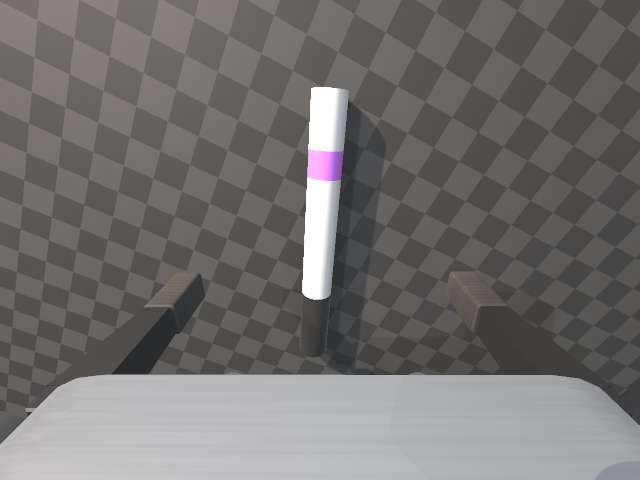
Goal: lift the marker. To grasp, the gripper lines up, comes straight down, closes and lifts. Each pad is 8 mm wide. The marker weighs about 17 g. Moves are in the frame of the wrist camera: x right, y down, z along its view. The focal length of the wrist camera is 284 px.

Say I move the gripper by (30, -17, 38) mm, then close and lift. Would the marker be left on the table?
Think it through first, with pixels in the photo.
Open fingertips: (292, 241) and (472, 240)
Their height above the table: 7 mm
Way in: clear.
The fingers overlap it by 9 mm from their tips.
Width at the pads: 15 mm
Once gripped, the pads press on it head-on.
Weight: about 17 g
Center of mass: (319, 242), 1 mm horizontally from the middle of where it's gripped
The pads can hold that.
Answer: No

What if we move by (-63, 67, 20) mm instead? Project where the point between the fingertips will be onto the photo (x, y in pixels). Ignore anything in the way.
(184, 424)

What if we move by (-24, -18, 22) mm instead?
(272, 237)

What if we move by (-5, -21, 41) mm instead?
(313, 231)

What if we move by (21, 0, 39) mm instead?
(364, 272)
